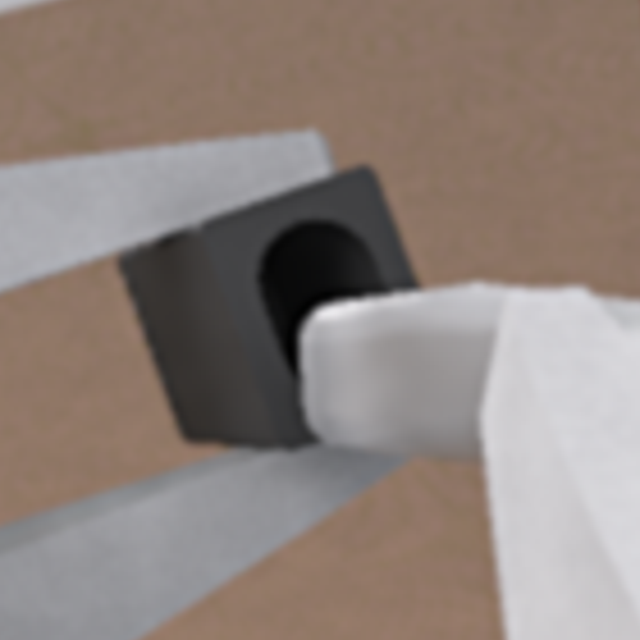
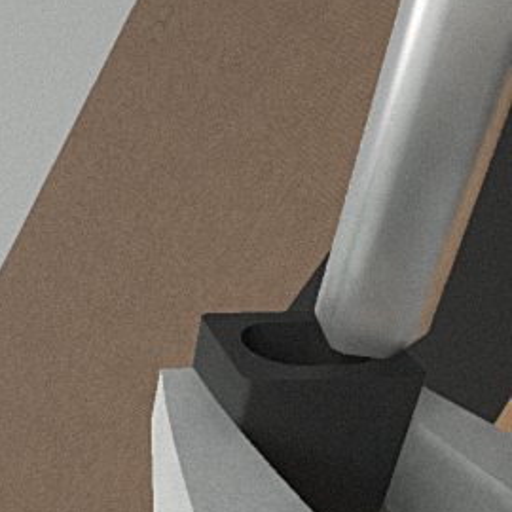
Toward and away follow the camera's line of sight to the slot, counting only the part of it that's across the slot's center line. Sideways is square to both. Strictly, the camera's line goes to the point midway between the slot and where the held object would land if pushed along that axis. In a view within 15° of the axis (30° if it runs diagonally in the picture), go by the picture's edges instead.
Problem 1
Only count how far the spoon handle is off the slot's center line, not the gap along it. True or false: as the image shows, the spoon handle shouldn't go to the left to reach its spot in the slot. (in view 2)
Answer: False
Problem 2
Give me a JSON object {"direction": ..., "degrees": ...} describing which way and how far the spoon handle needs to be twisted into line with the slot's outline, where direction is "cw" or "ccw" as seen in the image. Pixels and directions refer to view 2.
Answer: {"direction": "ccw", "degrees": 17}
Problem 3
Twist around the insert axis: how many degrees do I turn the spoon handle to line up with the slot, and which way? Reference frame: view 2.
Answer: 17°, counterclockwise
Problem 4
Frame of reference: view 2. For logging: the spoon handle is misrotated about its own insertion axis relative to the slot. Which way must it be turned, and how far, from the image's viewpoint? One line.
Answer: counterclockwise 17 degrees
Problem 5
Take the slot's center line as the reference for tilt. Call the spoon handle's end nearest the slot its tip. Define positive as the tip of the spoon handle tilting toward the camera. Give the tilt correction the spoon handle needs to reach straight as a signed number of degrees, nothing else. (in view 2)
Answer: 2
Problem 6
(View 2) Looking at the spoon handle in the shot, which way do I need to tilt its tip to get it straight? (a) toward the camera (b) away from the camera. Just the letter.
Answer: a
